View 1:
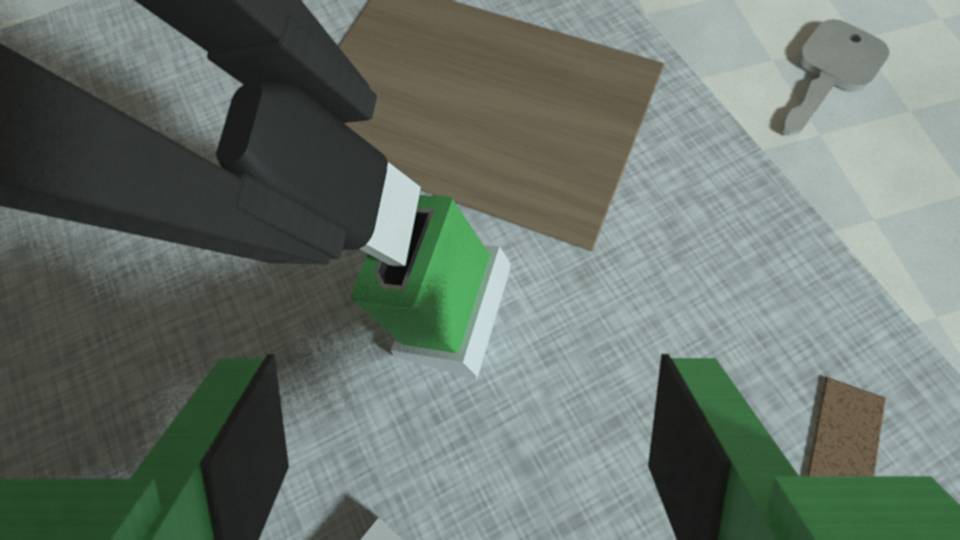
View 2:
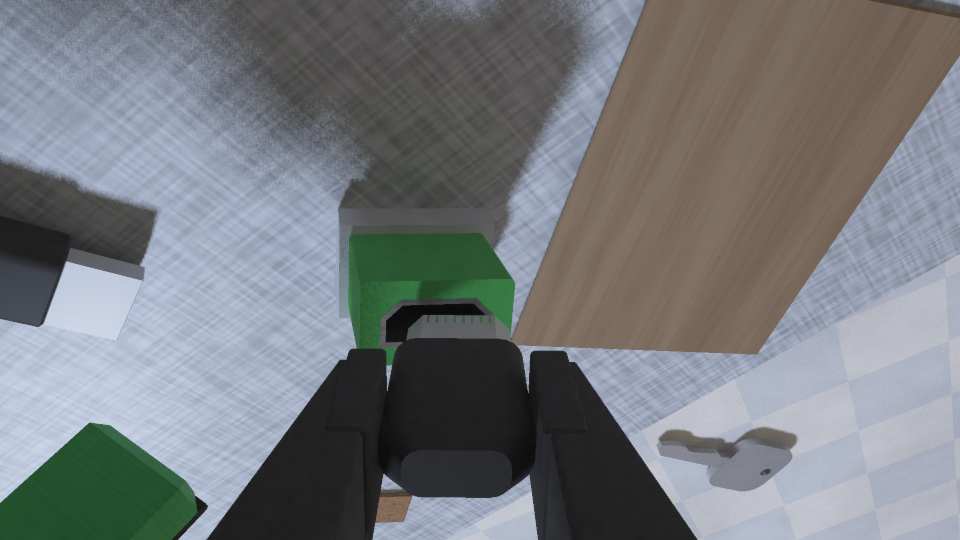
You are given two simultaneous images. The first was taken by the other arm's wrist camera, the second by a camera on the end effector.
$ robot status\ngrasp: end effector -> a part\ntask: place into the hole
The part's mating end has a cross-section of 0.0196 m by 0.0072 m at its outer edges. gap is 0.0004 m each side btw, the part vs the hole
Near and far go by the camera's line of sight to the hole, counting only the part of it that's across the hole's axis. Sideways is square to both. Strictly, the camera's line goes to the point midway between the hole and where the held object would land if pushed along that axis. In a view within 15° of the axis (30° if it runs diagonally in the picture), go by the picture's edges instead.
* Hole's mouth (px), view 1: [401, 247]
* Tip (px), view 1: [401, 226]
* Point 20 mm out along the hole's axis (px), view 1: [360, 199]
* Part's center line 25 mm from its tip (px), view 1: [333, 183]
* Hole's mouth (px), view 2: [437, 322]
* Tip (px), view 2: [458, 331]
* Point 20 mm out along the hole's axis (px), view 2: [457, 371]
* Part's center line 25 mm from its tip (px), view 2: [457, 390]
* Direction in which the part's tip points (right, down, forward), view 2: [-0.02, -0.32, 0.95]
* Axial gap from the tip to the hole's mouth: 3.8 mm
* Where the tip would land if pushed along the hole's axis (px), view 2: [455, 323]
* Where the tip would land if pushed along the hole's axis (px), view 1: [408, 234]
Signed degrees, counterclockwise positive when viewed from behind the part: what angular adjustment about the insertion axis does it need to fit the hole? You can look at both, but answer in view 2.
-2.4
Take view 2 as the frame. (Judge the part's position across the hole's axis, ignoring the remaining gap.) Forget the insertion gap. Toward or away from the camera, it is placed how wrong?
Too far away from the camera
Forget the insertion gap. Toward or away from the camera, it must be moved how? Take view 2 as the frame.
Toward the camera
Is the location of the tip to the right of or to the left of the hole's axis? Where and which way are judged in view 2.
Right
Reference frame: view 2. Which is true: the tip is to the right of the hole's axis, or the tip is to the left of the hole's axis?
Right
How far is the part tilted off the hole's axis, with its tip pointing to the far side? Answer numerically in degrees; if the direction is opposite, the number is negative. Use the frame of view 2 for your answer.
7.7
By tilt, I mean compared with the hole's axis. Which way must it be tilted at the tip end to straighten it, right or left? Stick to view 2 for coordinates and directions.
left
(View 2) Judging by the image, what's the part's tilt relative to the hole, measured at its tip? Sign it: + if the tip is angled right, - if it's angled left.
9.8°
